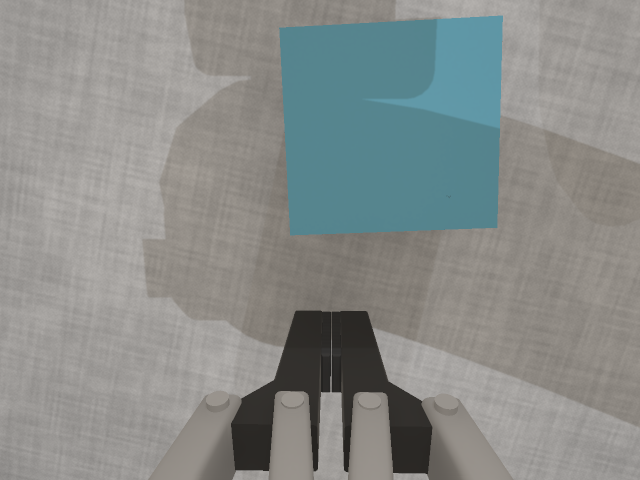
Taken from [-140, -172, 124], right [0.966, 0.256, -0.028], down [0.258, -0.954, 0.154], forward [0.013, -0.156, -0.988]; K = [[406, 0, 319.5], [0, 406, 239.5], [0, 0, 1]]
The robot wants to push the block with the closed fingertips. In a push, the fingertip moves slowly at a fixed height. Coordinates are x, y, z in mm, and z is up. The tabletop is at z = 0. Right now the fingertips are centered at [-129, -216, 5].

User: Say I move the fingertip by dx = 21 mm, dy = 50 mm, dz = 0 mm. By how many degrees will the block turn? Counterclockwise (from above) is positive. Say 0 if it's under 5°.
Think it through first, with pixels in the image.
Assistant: The push goes from [331, 327] to [445, 185].
In the image, it goes mostly up.
The center of mass is at [380, 139]. Projected to the push's height, it's at [374, 143].
The push's line passes right of the center of mass.
Pushing up, right of the center of mass, turns it counterclockwise.
Answer: 24
